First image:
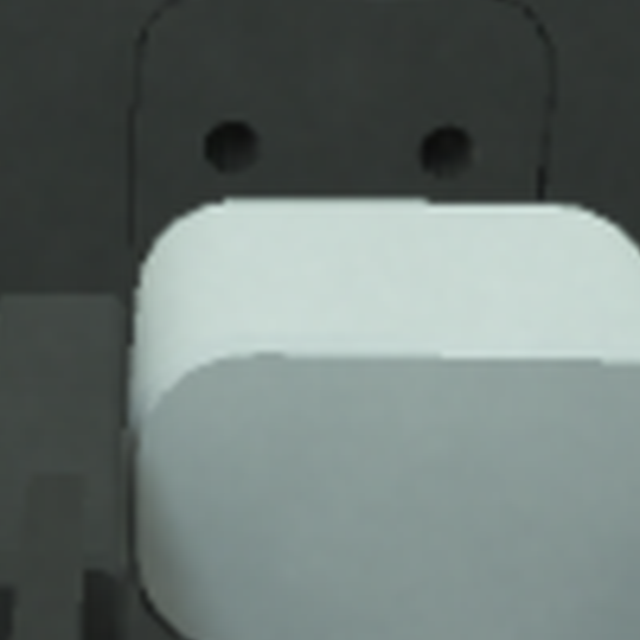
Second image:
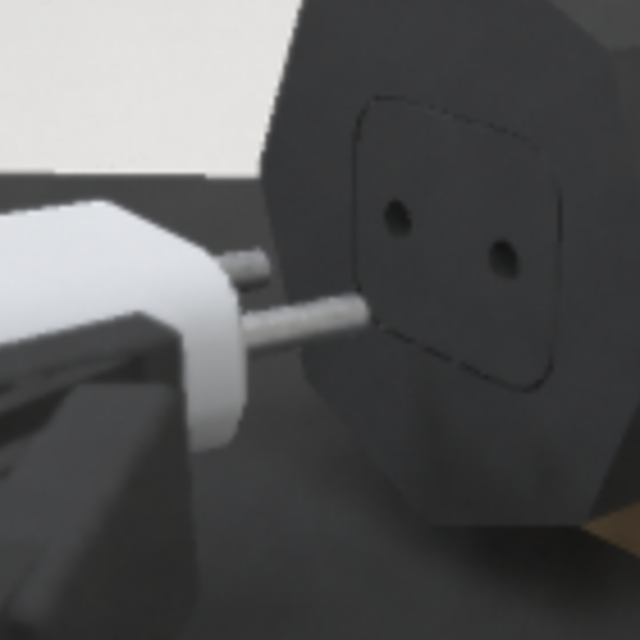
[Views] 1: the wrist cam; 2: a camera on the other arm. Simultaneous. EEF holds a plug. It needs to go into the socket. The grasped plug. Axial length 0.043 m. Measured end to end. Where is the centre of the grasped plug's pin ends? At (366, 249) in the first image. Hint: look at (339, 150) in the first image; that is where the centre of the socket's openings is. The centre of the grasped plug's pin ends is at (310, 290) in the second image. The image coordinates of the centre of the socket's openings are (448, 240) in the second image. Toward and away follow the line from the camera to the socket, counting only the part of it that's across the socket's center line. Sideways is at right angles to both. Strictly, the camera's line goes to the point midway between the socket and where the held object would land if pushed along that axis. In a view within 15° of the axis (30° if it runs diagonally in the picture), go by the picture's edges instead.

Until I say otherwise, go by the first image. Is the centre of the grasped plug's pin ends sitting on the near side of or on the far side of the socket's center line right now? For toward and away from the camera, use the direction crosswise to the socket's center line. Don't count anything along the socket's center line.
far side

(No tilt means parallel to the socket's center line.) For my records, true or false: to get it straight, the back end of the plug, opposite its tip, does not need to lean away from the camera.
False

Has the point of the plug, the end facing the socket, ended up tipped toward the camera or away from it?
Away from it

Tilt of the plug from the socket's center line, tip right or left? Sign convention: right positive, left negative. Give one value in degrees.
1

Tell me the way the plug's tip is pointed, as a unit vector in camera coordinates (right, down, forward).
[0.05, -0.22, 0.97]

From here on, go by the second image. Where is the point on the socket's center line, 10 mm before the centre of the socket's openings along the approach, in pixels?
(378, 256)

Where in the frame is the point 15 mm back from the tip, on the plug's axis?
(187, 313)

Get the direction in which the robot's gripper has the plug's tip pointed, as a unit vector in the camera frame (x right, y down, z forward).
[0.74, -0.11, 0.67]

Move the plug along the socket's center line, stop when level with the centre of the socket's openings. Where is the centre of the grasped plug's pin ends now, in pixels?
(448, 258)

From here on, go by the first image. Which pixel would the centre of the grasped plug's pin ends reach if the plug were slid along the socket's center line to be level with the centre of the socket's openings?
(339, 172)
